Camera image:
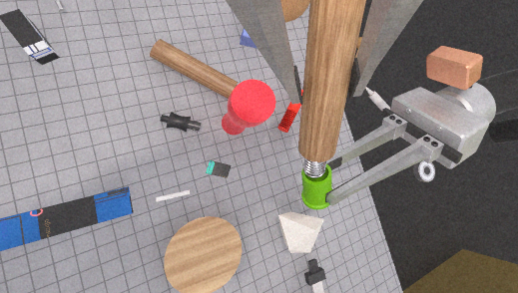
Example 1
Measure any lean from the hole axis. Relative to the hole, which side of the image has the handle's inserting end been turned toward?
Left
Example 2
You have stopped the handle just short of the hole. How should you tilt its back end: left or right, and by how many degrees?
Left, 7°
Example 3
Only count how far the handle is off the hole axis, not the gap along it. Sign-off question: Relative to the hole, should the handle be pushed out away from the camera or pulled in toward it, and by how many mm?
In toward the camera, 1.9 mm
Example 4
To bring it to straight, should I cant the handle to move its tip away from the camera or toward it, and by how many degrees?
Tip toward the camera, 2°
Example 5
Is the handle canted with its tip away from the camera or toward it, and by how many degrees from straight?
Tip away from the camera, 2°
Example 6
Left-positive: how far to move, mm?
-1.8 mm
